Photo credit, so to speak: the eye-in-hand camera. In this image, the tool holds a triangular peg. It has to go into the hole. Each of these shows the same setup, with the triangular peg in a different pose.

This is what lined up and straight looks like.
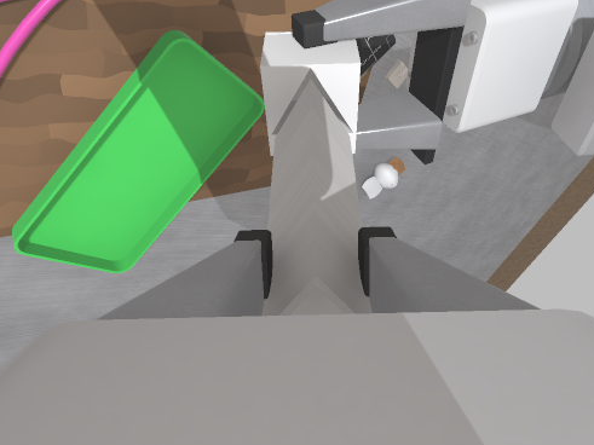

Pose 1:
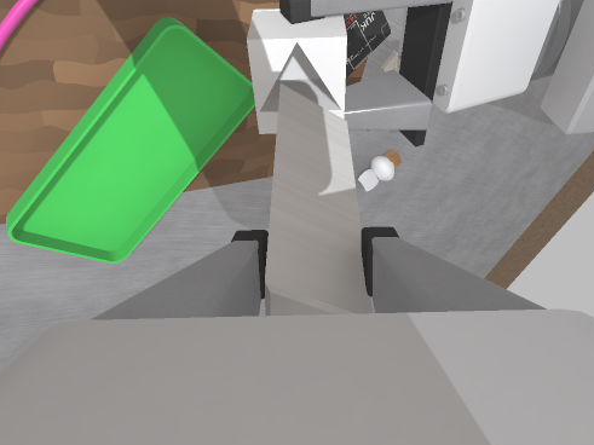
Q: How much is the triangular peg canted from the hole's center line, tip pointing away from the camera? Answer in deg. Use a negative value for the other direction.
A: 0
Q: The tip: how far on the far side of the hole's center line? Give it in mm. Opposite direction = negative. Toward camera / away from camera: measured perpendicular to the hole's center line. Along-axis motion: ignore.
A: 7
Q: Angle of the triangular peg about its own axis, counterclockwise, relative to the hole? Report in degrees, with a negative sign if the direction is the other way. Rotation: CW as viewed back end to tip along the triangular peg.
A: 25
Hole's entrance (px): [299, 89]
